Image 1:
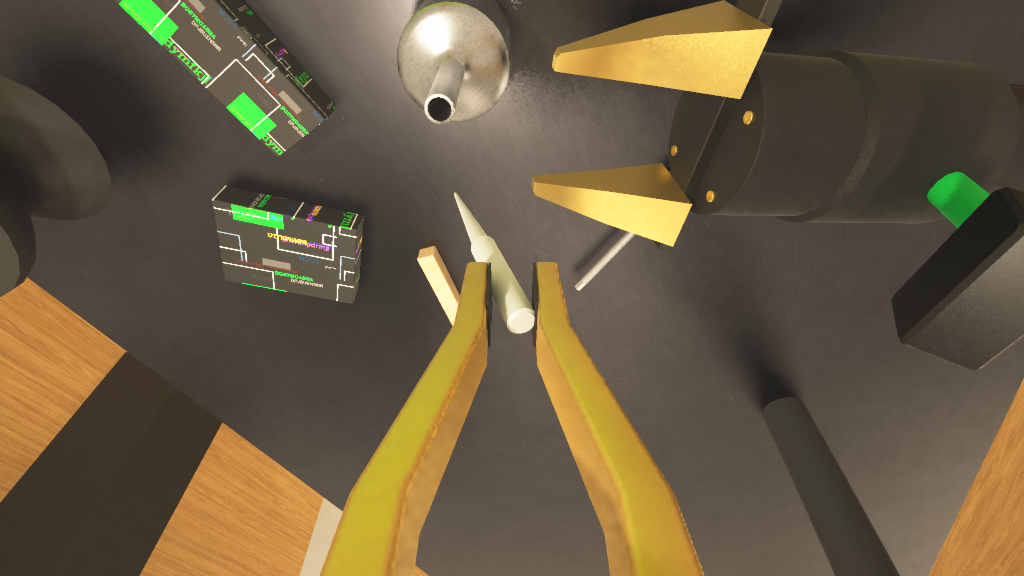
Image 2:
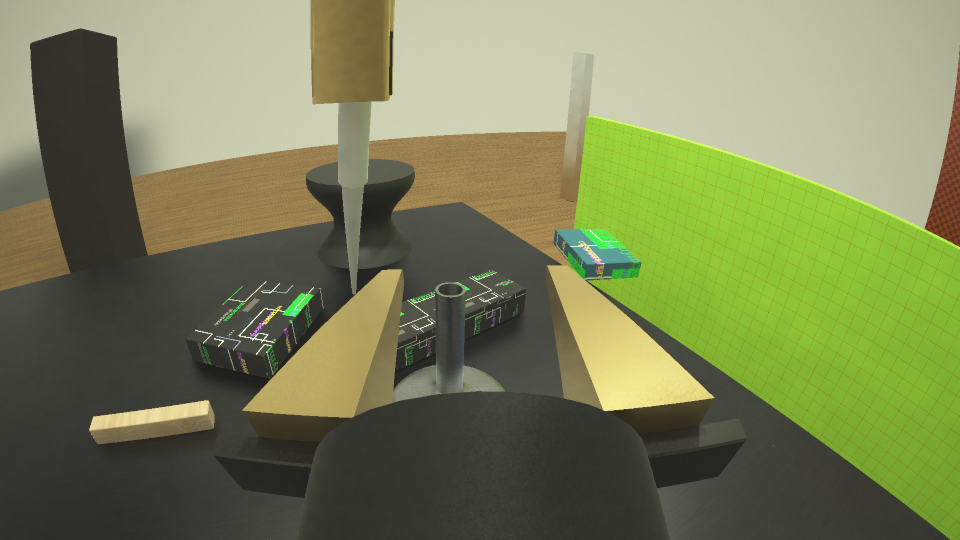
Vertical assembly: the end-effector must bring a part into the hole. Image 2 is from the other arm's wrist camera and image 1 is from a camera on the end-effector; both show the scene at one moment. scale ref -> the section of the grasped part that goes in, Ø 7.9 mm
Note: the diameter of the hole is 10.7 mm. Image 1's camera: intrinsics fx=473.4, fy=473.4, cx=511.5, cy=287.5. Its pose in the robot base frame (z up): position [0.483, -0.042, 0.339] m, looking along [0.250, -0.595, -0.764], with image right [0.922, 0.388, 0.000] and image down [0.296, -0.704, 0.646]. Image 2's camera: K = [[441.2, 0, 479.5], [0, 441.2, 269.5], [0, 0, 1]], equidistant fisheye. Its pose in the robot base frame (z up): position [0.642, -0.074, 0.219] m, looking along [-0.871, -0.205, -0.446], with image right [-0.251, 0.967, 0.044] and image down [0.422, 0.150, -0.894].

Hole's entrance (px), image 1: (439, 109)
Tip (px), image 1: (455, 193)
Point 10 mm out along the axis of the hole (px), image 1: (436, 117)
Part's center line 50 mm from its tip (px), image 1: (479, 240)
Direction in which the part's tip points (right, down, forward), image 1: [-0.30, -0.54, 0.79]
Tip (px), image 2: (354, 293)
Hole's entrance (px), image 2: (450, 289)
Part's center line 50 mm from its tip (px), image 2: (352, 193)
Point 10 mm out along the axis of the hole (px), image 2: (450, 268)
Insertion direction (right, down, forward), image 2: [-0.04, 0.89, 0.45]
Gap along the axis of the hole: 0.18 cm
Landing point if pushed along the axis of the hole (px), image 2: (354, 296)
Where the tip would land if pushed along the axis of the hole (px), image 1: (455, 192)
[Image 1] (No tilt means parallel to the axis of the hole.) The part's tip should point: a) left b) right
b
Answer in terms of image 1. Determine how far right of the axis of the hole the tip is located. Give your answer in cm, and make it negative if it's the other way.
+1.62
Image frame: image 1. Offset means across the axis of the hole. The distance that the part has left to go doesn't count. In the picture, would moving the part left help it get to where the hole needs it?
Yes
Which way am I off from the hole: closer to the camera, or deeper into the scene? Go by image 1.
Deeper into the scene.
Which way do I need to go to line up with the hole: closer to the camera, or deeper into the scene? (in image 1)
Closer to the camera.
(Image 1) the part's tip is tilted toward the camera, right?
no
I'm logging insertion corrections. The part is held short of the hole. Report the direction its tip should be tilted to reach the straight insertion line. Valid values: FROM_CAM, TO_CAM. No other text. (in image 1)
TO_CAM
